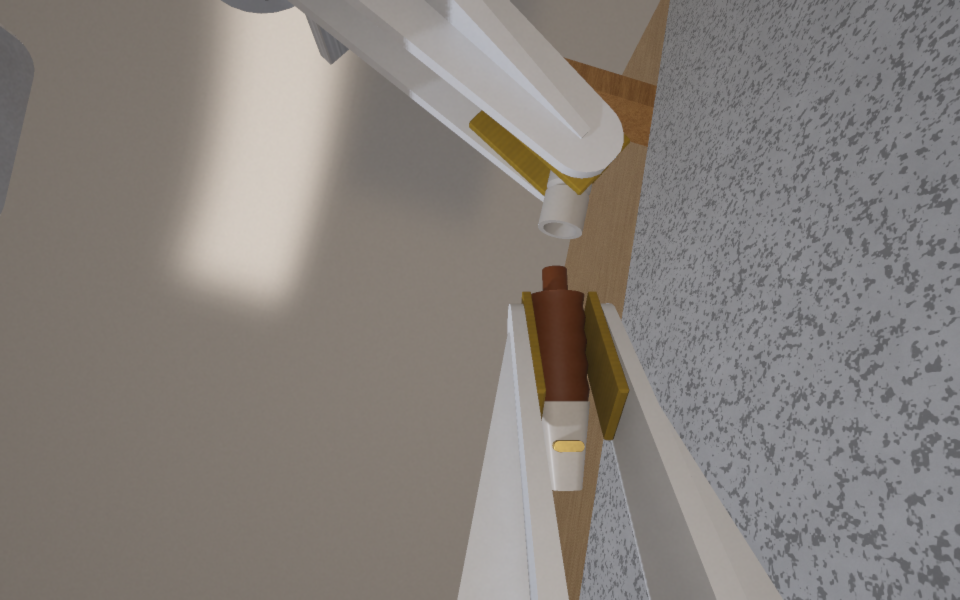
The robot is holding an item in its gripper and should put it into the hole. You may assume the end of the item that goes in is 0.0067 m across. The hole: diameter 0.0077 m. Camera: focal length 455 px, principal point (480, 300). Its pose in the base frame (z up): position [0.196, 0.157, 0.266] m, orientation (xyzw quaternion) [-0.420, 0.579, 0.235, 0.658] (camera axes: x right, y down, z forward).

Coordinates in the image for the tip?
(554, 268)

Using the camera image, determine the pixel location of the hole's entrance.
(559, 229)

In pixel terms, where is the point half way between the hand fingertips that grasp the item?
(555, 316)

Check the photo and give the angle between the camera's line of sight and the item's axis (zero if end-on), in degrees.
73.8

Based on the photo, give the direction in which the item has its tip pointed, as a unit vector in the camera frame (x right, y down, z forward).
[-0.01, -0.98, 0.22]

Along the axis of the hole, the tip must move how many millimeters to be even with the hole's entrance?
2.8 mm

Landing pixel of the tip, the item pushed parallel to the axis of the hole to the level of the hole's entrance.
(556, 259)

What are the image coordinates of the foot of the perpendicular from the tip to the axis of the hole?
(557, 241)

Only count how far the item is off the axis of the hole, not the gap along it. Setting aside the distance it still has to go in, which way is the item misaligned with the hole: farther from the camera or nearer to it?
Farther

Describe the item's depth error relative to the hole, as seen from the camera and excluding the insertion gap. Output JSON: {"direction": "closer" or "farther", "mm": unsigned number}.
{"direction": "farther", "mm": 20.6}

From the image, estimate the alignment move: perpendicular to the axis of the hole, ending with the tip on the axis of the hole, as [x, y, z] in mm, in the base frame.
[-7.8, -18.6, 4.3]

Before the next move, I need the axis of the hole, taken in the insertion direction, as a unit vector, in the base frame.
[0.93, -0.38, 0.04]

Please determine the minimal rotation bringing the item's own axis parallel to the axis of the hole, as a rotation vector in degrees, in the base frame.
[5, 13, -1]

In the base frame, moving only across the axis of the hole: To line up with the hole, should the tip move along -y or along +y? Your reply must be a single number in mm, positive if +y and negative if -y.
-18.6

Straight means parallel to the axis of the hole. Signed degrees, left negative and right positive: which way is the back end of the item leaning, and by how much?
+13.9°

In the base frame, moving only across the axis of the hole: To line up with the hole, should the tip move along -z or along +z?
+z
